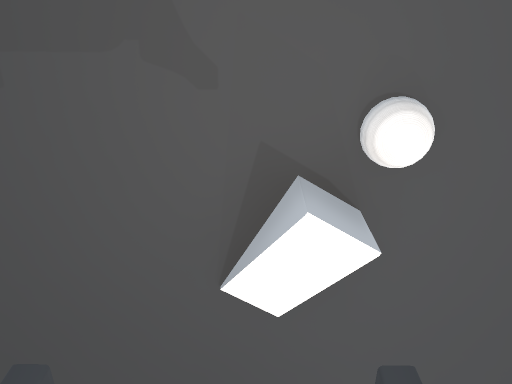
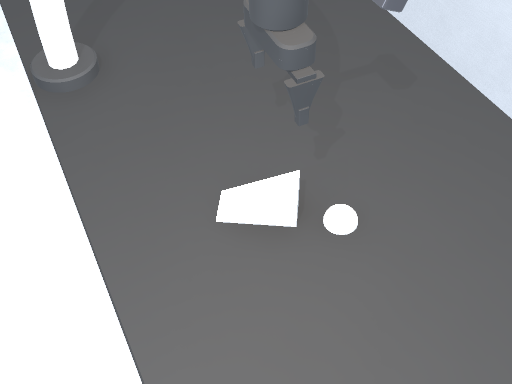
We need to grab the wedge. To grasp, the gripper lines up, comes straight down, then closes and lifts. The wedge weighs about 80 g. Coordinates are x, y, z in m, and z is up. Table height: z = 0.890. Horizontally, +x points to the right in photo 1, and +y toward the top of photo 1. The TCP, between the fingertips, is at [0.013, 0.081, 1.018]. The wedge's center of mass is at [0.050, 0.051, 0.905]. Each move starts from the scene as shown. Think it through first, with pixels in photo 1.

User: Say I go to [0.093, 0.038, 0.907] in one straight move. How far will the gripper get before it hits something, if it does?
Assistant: Path of the gripper's tip: [214, 378] to [376, 270]
Height above the table: 0.128 m to 0.017 m
After 0.132 m, a finger hits the wedge at [286, 266].
Answer: About 0.132 m

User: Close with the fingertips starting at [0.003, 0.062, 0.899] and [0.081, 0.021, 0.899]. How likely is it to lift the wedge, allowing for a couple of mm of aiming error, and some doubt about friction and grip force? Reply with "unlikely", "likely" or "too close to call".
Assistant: Open fingertips: [216, 226] and [349, 286]
Their height above the table: 0.009 m
Way in: clear.
The fingers overlap it by 0.017 m from their tips.
Width at the pads: 0.042 m
Once gripped, the pads press on it head-on.
Weight: about 80 g
Center of mass: [301, 248], 0.013 m horizontally from the middle of where it's gripped
The pads can hold that.
Answer: likely

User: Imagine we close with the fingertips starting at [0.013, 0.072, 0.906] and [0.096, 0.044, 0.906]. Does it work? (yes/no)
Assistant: Open fingertips: [232, 216] and [383, 261]
Their height above the table: 0.016 m
Way in: clear.
The fingers overlap it by 0.021 m from their tips.
Width at the pads: 0.044 m
Once gripped, the pads press on it about 10° from head-on.
Weight: about 80 g
Center of mass: [301, 248], 0.008 m horizontally from the middle of where it's gripped
The pads can hold that.
Answer: yes

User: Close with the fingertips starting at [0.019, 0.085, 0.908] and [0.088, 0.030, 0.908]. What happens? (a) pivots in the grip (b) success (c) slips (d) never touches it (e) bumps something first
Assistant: Open fingertips: [243, 196] and [366, 283]
Their height above the table: 0.018 m
Way in: clear.
The fingers overlap it by 0.018 m from their tips.
Width at the pads: 0.043 m
Once gripped, the pads press on it about 5° from head-on.
Weight: about 80 g
Center of mass: [301, 248], 0.007 m horizontally from the middle of where it's gripped
The pads can hold that.
Answer: b

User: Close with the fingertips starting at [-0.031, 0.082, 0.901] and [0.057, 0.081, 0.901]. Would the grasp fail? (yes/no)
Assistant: Open fingertips: [151, 195] and [316, 197]
Their height above the table: 0.011 m
Way in: a finger hits the wedge at [345, 236].
Answer: yes

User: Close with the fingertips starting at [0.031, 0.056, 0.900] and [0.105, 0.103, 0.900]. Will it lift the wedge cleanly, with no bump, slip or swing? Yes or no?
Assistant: Open fingertips: [266, 236] and [411, 156]
Their height above the table: 0.010 m
Way in: a finger hits the wedge at [263, 251].
Answer: No

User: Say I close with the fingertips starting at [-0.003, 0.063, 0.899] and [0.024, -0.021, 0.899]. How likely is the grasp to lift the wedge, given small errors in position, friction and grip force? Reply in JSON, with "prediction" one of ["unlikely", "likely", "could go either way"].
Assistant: Open fingertips: [204, 225] and [254, 339]
Their height above the table: 0.009 m
Way in: clear.
The fingers overlap it by 0.002 m from their tips.
They meet a corner or a slope.
That's too steep for friction to hold.
Answer: {"prediction": "unlikely"}

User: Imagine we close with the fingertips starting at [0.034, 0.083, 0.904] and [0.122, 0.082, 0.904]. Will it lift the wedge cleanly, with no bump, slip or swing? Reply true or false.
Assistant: Open fingertips: [272, 195] and [440, 197]
Their height above the table: 0.014 m
Way in: clear.
The fingers overlap it by 0.030 m from their tips.
They meet a corner or a slope.
That's too steep for friction to hold.
Answer: false
